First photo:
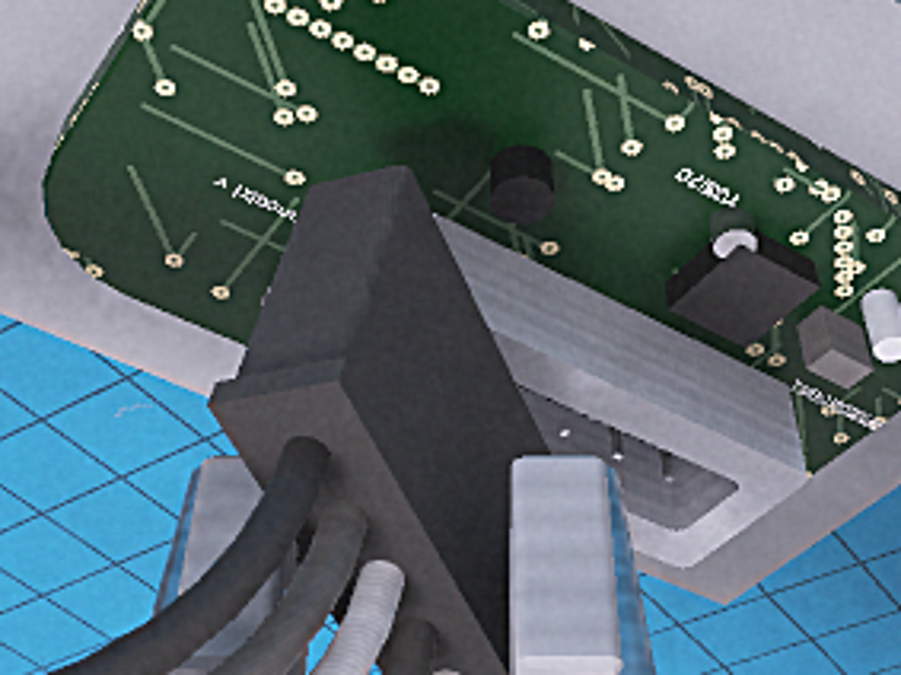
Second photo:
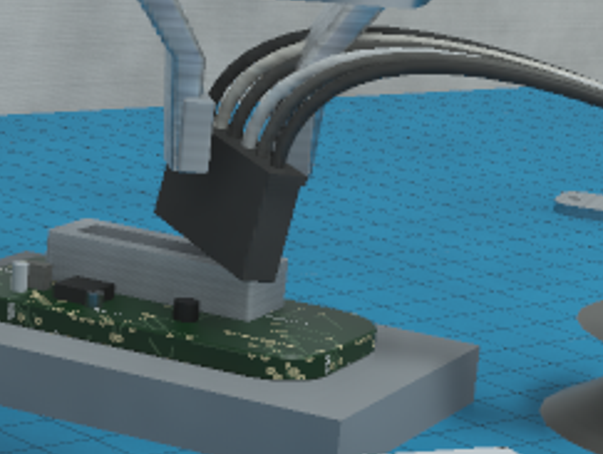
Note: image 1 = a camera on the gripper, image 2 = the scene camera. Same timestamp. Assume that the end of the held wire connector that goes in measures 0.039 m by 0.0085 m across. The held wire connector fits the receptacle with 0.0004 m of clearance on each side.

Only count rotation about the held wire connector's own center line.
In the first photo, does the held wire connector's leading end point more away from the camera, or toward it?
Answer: away
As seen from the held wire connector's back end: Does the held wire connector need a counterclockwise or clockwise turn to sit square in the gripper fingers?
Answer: clockwise
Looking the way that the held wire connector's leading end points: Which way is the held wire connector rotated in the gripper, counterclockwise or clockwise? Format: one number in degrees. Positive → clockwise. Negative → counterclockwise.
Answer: -21
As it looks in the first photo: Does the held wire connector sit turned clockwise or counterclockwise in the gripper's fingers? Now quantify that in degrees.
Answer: counterclockwise, 21 degrees
